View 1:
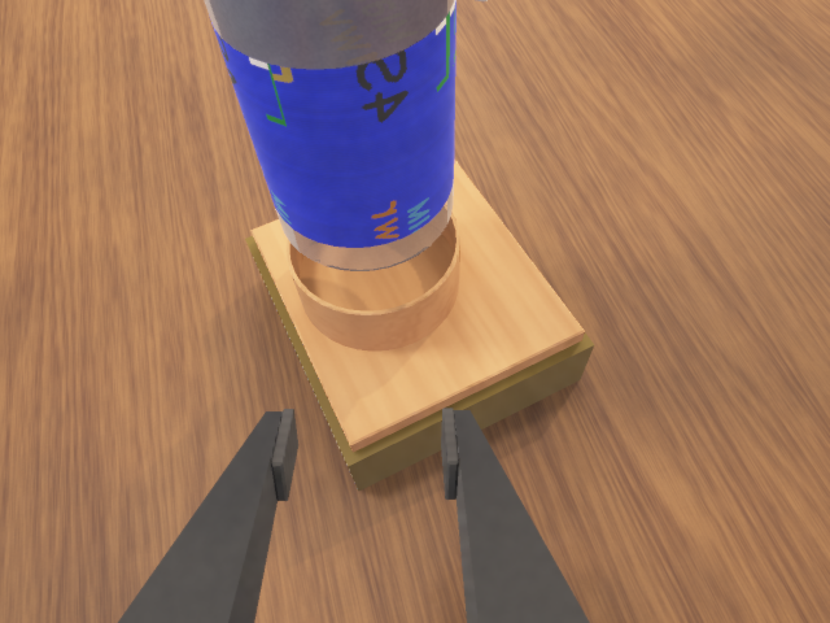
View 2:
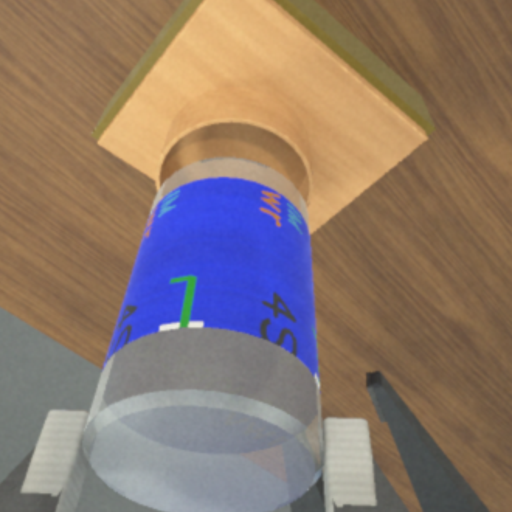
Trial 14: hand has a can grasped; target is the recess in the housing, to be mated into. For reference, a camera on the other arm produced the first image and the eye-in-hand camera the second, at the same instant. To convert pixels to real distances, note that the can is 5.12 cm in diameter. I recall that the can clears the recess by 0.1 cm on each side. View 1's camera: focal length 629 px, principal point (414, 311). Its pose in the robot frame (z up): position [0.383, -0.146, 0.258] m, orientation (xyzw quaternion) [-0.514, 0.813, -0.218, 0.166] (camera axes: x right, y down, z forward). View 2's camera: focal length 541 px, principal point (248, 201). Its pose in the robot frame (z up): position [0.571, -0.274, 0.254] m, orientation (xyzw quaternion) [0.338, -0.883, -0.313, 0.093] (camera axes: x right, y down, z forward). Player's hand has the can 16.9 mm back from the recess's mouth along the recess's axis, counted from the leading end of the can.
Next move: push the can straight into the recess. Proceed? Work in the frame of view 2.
Yes. It's lined up and straight, so guide it straight in.

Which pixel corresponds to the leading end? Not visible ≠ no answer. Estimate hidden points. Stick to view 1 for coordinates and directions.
(366, 205)

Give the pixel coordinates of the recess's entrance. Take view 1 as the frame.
(372, 239)

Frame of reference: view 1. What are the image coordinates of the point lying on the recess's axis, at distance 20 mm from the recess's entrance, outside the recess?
(365, 197)

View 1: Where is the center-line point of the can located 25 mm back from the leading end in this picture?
(356, 140)

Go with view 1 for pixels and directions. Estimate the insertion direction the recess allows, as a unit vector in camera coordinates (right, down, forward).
[0.05, 0.53, 0.85]

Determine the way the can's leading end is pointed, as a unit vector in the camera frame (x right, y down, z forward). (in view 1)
[0.04, 0.53, 0.85]

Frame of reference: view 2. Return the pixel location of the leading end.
(230, 219)

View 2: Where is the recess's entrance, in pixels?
(234, 188)

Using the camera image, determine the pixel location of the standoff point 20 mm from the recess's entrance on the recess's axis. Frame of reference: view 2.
(229, 224)

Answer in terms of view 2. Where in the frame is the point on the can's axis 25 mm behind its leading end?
(224, 273)

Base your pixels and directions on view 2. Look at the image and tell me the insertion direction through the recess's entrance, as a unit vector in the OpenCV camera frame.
[0.05, -0.62, 0.79]

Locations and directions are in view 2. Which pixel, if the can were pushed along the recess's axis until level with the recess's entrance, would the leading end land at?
(234, 188)

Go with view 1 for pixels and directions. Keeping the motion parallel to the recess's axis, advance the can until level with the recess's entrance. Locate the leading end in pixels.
(372, 240)
